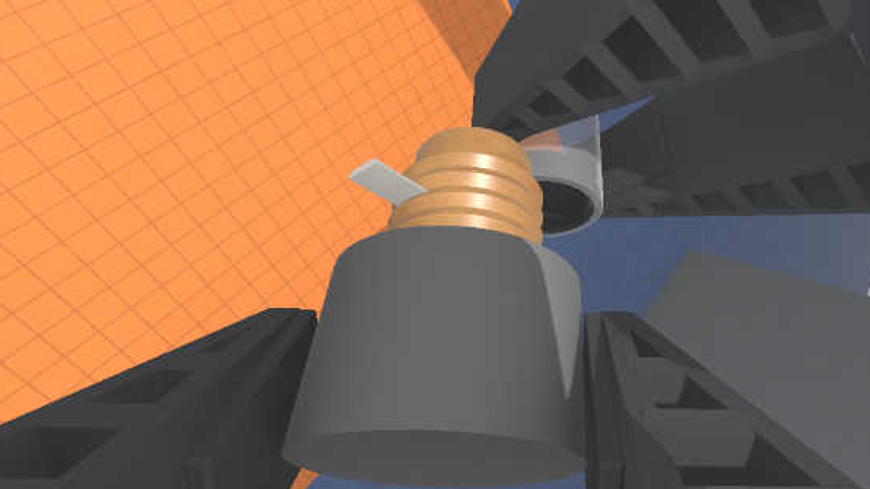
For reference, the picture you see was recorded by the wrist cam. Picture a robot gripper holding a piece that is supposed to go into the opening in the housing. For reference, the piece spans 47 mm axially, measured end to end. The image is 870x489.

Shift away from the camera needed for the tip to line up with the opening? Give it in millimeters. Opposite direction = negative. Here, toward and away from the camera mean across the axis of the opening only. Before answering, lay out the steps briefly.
Tip at (474, 163), opening at (538, 209)
Gap along the axis ≈ 1.1 mm
Pushed straight in, it lands at (474, 157)
Its miss has a component of 48.3 px closer to the camera
Scale that way ≈ 2.68 px/mm
Offset = 48.3 / 2.68 = 18.0 mm
Final answer: 18.0
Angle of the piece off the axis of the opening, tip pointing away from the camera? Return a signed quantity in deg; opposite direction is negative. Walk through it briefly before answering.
Tip at (474, 163)
30 mm back along its center line: (454, 329)
If it were straight, that would be at (456, 334)
The difference has a component of 4.7 px closer to the camera
At about 2.11 px/mm, that's 4.7 / 2.11 = 2.2 mm
Its rear end leans asin(2.2 / 30) = 4° that way, so its tip points farther from the camera
Final answer: 4
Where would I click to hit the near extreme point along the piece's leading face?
(473, 126)
